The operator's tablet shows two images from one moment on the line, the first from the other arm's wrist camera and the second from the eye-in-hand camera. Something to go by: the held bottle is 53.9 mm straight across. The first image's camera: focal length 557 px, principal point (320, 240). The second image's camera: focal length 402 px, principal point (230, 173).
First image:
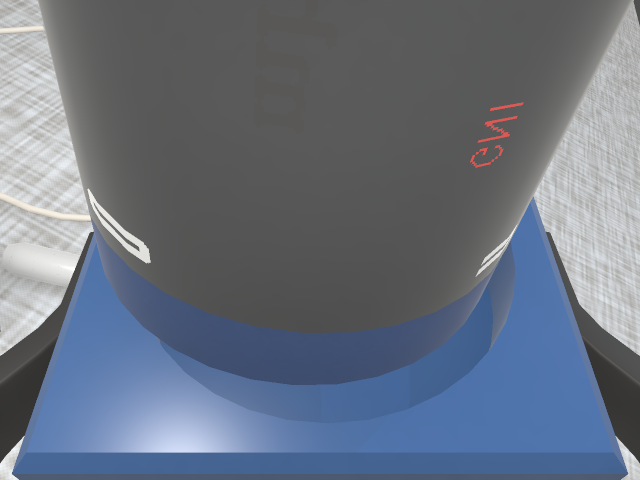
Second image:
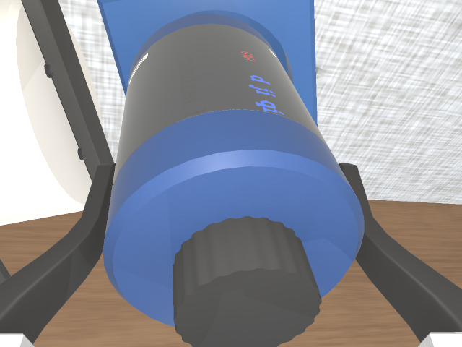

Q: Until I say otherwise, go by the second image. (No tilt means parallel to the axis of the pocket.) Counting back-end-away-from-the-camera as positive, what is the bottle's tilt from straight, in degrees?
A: 6 degrees

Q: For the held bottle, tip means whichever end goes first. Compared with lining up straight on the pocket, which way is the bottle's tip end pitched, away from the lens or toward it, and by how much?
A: Toward the lens, 6°

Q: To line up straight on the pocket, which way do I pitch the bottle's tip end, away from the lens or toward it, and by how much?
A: Away from the lens, 6°

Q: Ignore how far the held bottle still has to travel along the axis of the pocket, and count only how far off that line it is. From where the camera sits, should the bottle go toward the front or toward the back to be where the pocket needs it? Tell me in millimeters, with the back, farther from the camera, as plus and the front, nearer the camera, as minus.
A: +3.5 mm

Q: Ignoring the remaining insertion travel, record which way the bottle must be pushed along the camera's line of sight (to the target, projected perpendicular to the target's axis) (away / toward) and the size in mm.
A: Away, 3.5 mm

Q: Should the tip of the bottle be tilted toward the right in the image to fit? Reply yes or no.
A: yes

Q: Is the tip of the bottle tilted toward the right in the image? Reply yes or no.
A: no

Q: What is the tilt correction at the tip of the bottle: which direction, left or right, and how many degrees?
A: Right, 6°

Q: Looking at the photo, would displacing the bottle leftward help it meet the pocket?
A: No

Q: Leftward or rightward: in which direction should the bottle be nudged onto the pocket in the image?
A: Rightward

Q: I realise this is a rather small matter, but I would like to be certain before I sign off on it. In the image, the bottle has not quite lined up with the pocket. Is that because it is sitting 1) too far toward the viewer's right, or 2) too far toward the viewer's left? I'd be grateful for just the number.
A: 2
